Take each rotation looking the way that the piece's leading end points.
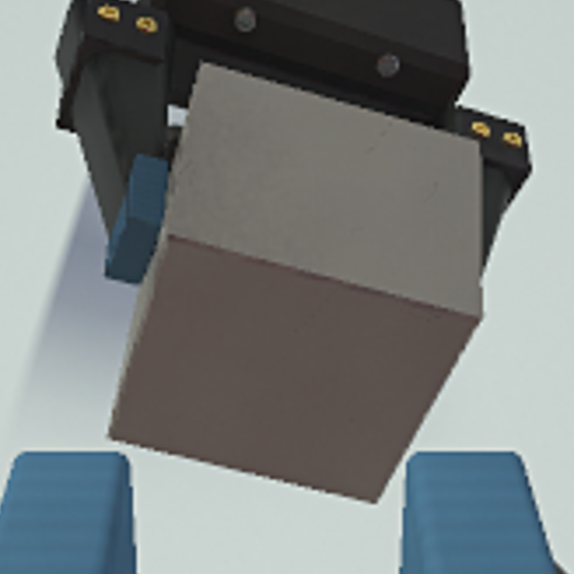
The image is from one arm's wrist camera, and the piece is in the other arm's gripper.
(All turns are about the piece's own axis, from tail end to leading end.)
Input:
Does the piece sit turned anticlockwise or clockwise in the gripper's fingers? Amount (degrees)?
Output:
clockwise, 4 degrees
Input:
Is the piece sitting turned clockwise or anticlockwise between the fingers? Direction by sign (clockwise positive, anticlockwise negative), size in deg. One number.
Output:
4
